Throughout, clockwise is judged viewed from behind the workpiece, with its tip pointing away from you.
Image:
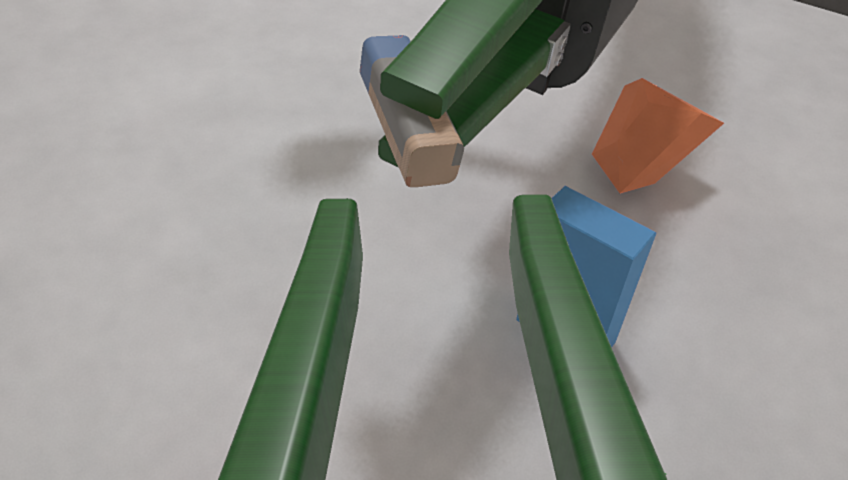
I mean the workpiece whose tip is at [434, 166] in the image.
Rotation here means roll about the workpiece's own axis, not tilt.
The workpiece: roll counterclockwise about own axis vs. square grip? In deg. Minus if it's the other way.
5

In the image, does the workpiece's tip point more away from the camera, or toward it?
Toward
